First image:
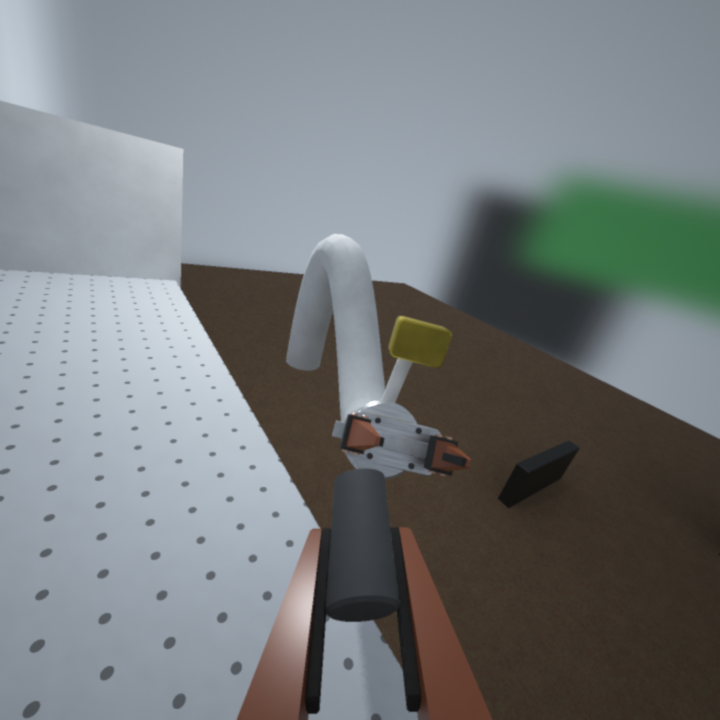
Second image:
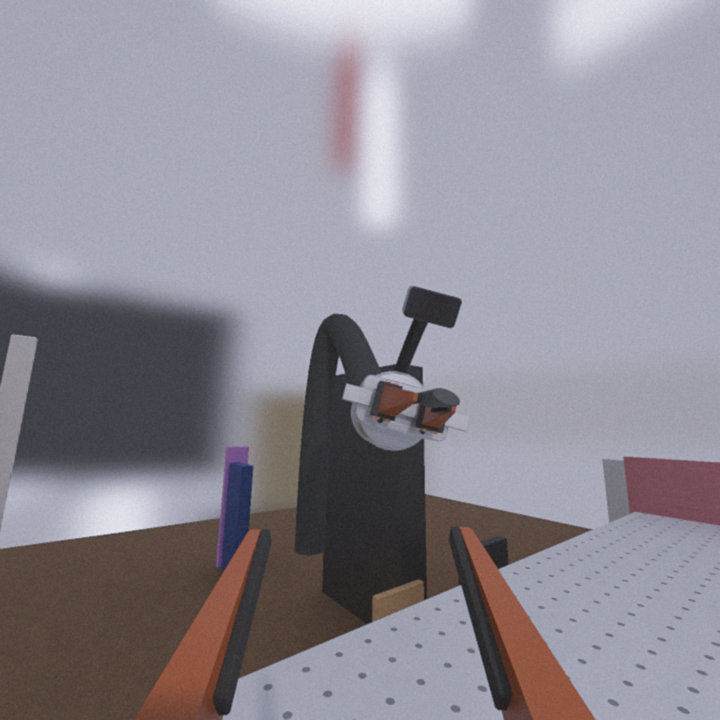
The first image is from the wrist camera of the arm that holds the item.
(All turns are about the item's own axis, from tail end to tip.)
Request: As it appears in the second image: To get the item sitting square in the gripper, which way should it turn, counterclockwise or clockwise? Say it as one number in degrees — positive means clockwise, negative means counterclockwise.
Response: -7.7
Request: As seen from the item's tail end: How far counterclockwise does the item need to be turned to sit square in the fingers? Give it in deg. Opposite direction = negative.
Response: -7.7
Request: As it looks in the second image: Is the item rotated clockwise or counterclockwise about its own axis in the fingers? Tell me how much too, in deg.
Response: clockwise, 7.7°
